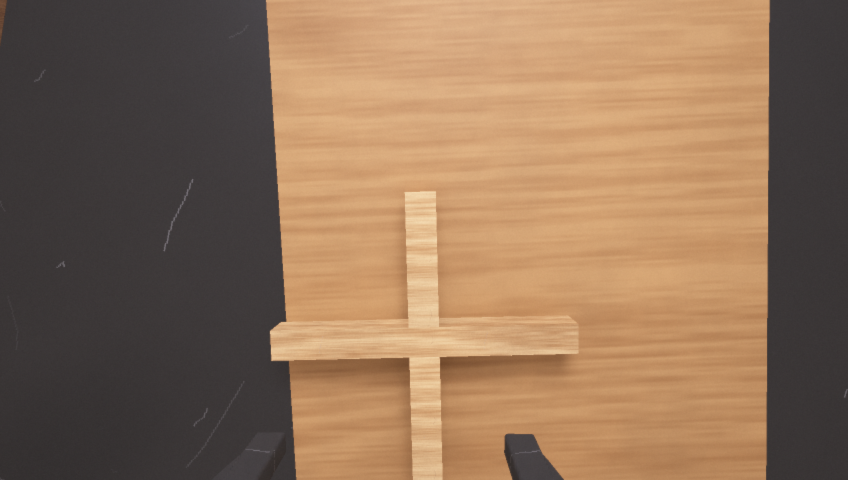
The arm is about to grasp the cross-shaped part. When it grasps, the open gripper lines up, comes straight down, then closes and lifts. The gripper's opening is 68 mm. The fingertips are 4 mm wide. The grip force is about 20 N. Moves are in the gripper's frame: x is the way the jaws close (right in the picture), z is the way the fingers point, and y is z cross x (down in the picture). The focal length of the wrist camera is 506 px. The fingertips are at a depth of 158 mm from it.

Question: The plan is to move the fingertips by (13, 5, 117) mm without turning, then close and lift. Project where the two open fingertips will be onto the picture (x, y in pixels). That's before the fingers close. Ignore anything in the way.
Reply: (370, 350) and (495, 350)

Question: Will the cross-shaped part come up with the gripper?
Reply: No

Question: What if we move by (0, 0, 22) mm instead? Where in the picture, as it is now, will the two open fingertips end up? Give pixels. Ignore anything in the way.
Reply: (303, 413) and (494, 414)

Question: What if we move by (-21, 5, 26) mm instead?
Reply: (247, 421) and (434, 422)
